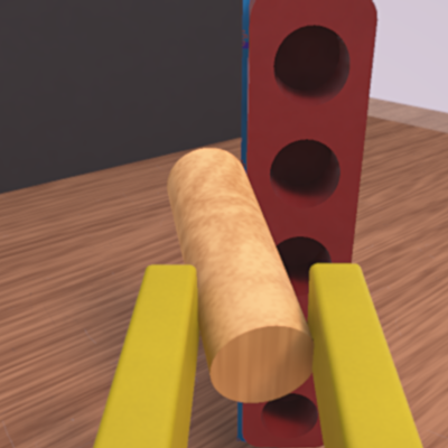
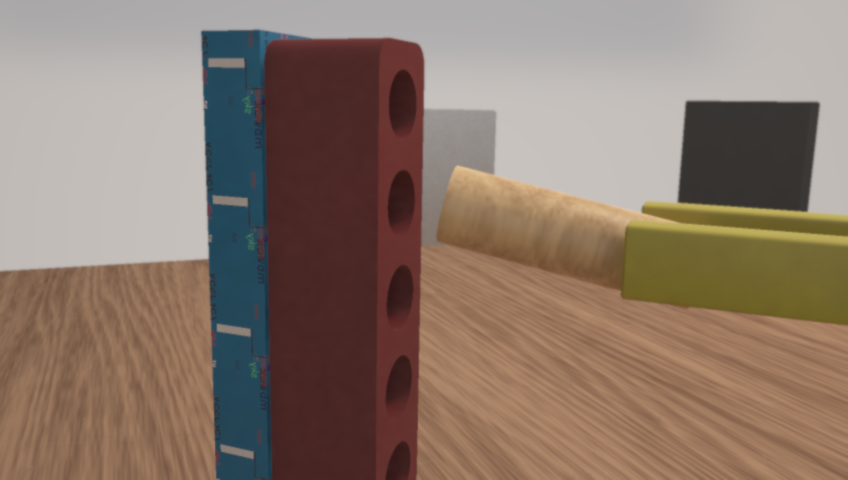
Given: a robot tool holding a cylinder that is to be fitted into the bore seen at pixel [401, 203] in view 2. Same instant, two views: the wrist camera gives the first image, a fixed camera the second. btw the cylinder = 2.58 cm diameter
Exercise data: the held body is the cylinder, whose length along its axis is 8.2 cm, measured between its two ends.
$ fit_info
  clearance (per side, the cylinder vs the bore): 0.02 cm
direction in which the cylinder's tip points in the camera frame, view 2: [-0.96, -0.26, 0.12]
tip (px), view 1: (207, 184)
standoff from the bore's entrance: 3.15 cm
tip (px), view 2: (447, 203)
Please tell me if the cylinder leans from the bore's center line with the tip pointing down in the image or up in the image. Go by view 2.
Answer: up
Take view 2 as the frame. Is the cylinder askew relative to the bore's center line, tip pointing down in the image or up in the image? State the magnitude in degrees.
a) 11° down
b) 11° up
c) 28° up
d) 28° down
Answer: b
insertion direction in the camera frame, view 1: [0.00, -0.50, 0.86]
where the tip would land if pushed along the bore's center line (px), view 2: (361, 197)
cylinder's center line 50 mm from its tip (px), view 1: (237, 281)
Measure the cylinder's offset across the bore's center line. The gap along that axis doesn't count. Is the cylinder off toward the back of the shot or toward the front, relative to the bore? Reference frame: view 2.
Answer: Toward the front
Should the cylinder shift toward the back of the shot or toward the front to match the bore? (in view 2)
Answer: Toward the back
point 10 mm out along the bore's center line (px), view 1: (307, 183)
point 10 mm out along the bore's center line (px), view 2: (425, 205)
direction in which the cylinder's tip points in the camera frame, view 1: [-0.21, -0.67, 0.71]
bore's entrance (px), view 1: (304, 174)
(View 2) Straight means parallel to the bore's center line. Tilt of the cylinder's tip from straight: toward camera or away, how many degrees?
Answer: Toward, 14°
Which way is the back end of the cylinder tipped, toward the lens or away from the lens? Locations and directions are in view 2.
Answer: Away from the lens
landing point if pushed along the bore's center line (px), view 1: (211, 156)
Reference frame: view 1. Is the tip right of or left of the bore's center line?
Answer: left
